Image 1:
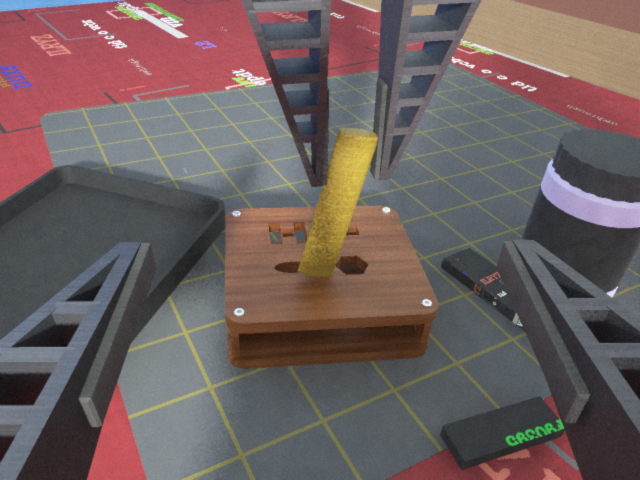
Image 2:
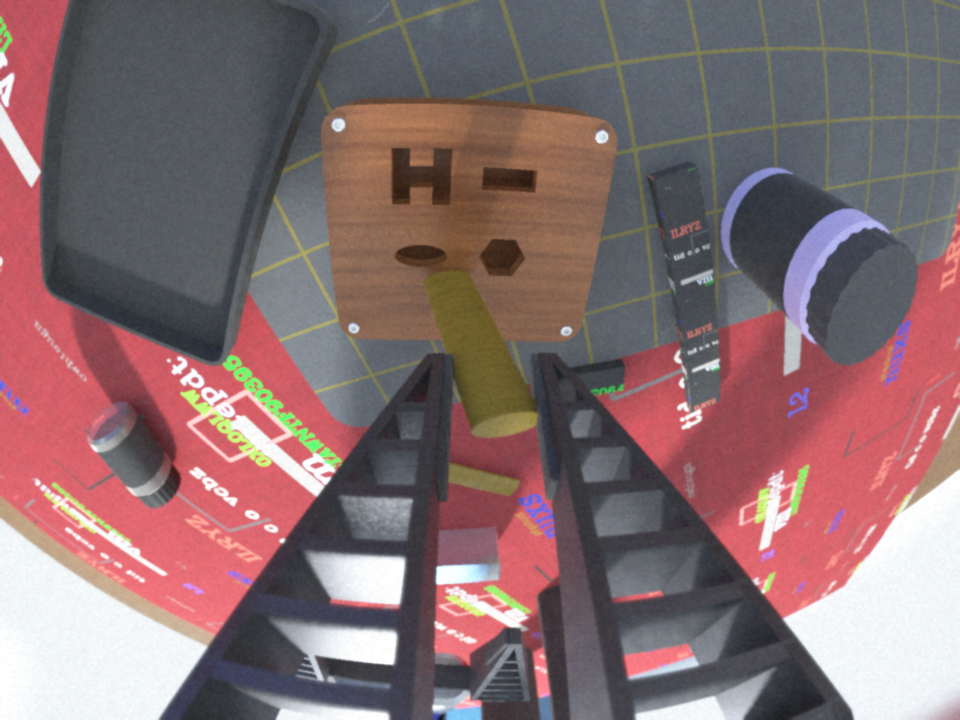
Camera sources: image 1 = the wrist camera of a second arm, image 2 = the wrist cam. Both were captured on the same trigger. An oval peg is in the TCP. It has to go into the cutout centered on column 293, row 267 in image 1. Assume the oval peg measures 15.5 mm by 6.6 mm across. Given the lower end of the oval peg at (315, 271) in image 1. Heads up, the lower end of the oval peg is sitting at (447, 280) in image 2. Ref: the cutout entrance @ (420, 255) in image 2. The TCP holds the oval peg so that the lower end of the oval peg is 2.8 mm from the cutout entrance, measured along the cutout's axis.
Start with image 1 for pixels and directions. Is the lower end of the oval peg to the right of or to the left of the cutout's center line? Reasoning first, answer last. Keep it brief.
Tip at (315, 271), cutout at (293, 267)
Gap along the axis ≈ 2.8 mm
Pushed straight in, it lands at (315, 276)
Its miss has a component of 22.4 px to the right
Scale that way ≈ 2.31 px/mm
Offset = 22.4 / 2.31 = 9.7 mm
Answer: right
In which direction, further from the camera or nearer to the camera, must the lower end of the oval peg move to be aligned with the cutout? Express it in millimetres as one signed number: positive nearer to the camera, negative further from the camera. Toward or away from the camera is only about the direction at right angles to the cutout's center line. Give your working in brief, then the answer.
Image 1: tip at (315, 271), cutout at (293, 267)
Image 2: tip at (447, 280), cutout at (420, 255)
Let g be the gap along the axis, d the offset away from image 1's camera, and s the offset to the right in image 1
s ≈ 9.7 mm
In image 1 it looks -1.6 mm out along the axis: 0.78 g + 0.63 d - 0.02 s = -1.6
In image 2 it looks 6.7 mm out along the axis: 0.42 g - 0.91 d + 0.04 s = 6.7
Solving: g = 2.8 mm, d = -5.7 mm
Answer: -5.7
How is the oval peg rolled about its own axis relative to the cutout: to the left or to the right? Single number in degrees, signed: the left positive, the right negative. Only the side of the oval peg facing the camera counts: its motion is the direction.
-4
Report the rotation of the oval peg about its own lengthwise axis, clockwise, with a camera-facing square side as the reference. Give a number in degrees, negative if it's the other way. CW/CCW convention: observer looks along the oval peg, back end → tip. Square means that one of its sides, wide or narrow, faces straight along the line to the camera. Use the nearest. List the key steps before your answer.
Across its tip, its midline runs from (298, 270) to (332, 273)
Square to the camera, that would run from (298, 266) to (332, 277)
So it's rolled about 22° anticlockwise
Answer: -22
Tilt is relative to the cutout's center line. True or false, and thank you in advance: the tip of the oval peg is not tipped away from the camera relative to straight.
True
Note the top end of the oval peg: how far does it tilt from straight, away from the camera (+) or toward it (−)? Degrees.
2°
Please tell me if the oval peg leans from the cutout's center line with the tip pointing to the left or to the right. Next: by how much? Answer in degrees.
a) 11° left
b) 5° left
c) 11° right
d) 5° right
a
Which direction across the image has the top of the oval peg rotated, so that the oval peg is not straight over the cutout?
Right
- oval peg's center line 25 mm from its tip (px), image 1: (330, 223)
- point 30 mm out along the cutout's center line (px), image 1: (296, 209)
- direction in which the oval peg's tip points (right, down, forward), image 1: [-0.24, 0.79, 0.56]
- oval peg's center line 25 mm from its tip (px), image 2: (464, 321)
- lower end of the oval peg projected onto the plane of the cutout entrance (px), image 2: (447, 276)
